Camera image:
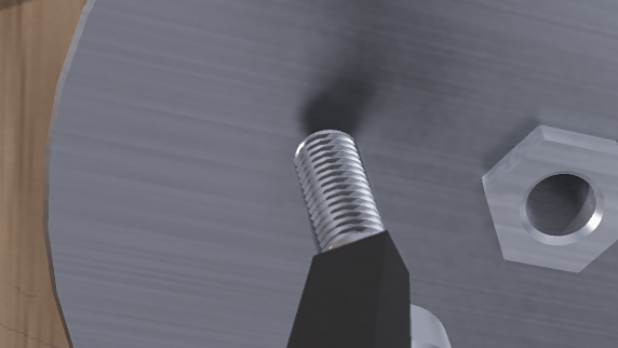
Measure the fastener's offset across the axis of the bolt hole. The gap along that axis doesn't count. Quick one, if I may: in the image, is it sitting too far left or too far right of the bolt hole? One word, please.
left

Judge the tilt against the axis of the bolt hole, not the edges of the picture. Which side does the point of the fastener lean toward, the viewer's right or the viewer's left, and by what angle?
The viewer's left, 7.9°

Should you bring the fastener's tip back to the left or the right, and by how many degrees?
The right, 7.9°

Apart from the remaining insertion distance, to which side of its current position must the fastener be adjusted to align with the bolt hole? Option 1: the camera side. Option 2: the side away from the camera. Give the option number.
2

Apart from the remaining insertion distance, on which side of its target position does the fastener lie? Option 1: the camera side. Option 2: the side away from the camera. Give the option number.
1

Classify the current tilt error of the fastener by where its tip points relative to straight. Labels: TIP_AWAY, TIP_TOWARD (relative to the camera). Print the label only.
TIP_TOWARD

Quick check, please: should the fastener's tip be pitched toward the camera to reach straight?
No

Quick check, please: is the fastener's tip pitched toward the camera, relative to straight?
Yes
